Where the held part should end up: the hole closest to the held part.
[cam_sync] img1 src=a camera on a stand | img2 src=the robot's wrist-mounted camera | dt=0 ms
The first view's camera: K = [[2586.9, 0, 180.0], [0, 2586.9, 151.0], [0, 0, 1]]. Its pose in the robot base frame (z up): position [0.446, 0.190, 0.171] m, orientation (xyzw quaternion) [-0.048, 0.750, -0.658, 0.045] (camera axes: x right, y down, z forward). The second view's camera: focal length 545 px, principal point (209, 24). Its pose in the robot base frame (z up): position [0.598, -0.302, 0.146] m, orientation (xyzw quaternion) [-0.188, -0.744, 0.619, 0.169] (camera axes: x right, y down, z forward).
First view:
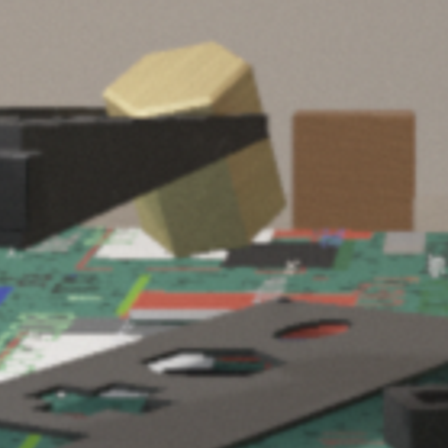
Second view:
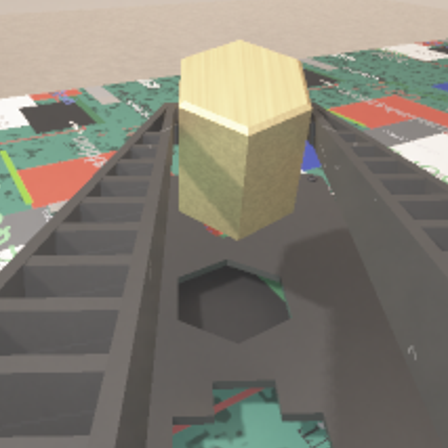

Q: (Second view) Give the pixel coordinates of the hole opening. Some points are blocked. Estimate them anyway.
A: (232, 296)
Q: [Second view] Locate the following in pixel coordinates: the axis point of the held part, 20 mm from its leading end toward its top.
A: (238, 138)
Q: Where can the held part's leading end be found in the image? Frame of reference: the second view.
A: (234, 187)
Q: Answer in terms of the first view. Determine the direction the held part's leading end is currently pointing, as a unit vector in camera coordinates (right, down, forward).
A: [0.24, 0.86, 0.45]
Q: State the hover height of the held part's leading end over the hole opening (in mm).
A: 34.2
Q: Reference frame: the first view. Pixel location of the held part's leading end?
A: (215, 222)
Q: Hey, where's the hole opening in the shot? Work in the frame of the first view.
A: (212, 362)
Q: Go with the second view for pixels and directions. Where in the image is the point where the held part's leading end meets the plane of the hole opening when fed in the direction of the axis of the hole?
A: (231, 293)
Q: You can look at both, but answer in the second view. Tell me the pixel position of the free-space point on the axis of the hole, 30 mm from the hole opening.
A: (234, 203)
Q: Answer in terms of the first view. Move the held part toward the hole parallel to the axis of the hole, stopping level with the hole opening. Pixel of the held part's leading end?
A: (216, 360)
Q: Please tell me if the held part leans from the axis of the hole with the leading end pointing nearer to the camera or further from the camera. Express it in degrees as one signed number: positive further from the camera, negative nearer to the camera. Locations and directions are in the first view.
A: 20
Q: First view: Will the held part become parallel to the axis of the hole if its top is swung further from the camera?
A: yes
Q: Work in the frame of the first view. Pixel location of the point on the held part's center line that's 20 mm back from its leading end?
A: (196, 151)
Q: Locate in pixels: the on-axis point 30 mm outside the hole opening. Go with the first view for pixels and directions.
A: (212, 240)
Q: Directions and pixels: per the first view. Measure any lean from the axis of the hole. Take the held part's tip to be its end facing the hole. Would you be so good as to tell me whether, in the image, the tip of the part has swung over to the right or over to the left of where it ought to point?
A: It has swung 13° over to the right.
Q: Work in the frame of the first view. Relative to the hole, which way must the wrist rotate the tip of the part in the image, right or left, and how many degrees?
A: Left, 13 degrees
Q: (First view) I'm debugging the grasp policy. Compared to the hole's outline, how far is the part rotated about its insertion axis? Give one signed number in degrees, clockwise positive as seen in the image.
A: 2°
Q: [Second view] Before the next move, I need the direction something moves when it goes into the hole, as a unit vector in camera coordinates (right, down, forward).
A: [-0.02, 0.98, 0.18]
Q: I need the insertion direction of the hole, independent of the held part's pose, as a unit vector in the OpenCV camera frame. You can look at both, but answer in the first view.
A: [0.00, 0.99, 0.13]
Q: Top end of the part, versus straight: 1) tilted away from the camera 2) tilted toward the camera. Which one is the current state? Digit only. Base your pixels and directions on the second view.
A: 2
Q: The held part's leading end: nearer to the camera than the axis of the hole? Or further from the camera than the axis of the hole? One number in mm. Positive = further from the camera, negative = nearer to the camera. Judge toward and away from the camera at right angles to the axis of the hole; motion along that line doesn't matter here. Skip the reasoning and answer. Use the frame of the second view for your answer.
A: 1.6
